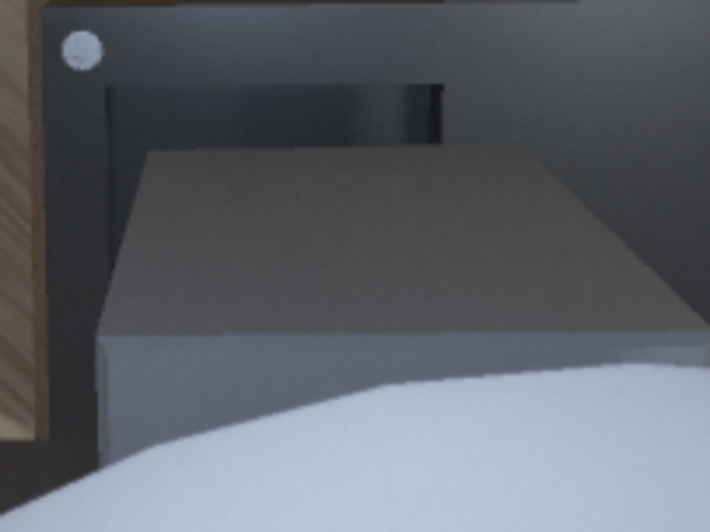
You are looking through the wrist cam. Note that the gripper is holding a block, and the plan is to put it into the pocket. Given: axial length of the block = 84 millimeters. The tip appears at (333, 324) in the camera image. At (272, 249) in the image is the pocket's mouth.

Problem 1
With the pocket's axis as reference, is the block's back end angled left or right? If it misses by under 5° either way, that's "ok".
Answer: ok
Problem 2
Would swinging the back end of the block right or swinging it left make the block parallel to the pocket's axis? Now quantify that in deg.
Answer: 0°
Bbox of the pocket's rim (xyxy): [105, 83, 443, 410]
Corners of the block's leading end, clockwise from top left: (156, 156), (511, 150), (507, 489), (164, 489)
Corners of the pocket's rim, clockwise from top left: (105, 86), (443, 83), (437, 410), (110, 407)
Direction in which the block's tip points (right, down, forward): [0.09, -0.18, 0.98]
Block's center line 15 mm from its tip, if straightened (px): (341, 359)
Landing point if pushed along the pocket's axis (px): (316, 247)
